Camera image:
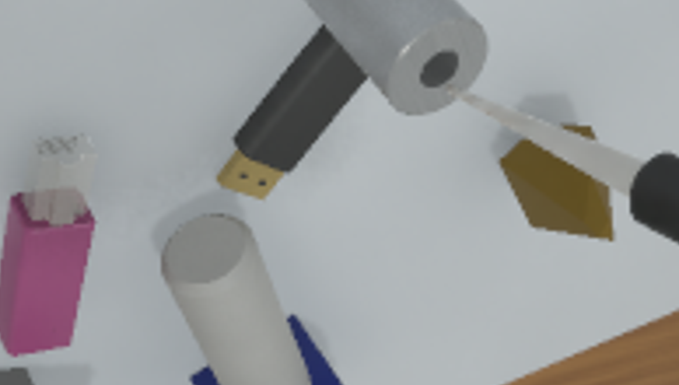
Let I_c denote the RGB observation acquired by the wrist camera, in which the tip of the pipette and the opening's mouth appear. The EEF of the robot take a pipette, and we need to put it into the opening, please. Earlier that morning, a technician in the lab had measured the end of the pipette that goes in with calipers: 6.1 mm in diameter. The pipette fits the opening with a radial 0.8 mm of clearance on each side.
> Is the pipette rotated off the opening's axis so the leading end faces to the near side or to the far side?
far side
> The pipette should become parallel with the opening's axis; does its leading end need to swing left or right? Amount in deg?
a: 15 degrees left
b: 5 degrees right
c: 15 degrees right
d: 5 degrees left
c
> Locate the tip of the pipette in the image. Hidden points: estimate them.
(448, 88)
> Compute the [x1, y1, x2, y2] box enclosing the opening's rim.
[420, 50, 459, 87]
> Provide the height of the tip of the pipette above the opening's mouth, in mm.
3.5 mm
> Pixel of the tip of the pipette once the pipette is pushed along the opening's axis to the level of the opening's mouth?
(437, 76)
